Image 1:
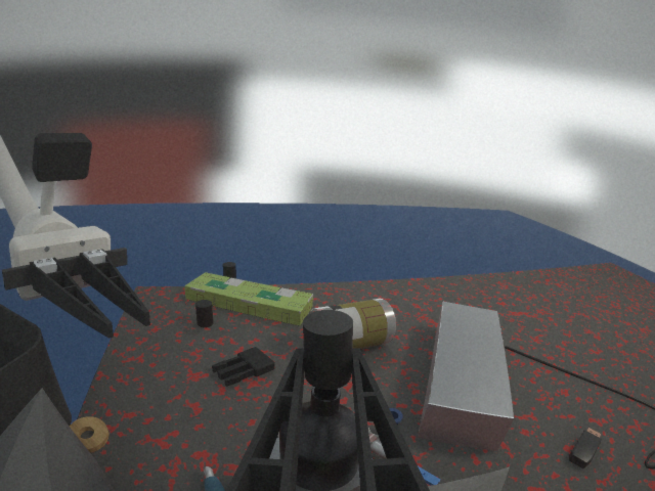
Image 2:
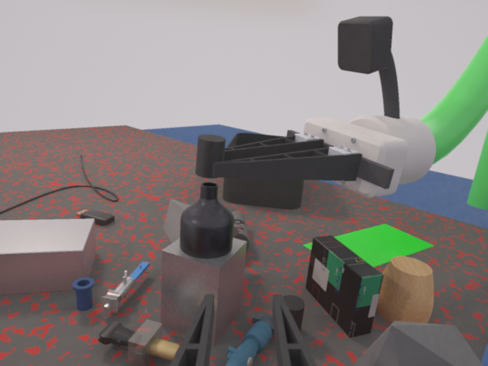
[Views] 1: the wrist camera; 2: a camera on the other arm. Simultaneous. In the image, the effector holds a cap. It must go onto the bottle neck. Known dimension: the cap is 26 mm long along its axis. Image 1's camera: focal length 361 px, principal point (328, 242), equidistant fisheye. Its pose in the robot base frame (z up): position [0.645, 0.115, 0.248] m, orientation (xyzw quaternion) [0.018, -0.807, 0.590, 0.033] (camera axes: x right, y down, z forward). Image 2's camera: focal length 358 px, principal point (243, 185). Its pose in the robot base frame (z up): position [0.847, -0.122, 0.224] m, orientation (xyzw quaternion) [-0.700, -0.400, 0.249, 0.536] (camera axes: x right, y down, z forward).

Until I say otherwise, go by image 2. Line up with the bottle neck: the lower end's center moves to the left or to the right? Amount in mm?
Right, 1.0 mm
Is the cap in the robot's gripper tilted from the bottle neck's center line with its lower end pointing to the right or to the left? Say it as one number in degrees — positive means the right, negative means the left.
-2
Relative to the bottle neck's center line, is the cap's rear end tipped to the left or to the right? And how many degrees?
Right, 2°
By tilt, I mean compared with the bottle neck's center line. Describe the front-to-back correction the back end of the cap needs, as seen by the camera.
Leaning away from the camera
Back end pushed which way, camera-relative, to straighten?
Away from the camera.
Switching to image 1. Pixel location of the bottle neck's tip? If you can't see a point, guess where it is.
(326, 391)
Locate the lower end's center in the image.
(328, 375)
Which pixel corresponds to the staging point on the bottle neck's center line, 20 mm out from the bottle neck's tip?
(329, 353)
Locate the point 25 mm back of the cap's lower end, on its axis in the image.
(328, 323)
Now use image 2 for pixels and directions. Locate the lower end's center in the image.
(208, 173)
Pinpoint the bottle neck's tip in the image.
(209, 184)
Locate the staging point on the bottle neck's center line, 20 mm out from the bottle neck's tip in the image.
(211, 157)
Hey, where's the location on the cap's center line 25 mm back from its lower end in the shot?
(211, 139)
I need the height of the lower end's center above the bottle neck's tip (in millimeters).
7.9 mm
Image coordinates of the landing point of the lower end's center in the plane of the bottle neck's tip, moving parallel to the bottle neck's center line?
(208, 184)
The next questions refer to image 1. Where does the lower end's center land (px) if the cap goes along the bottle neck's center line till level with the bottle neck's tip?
(326, 389)
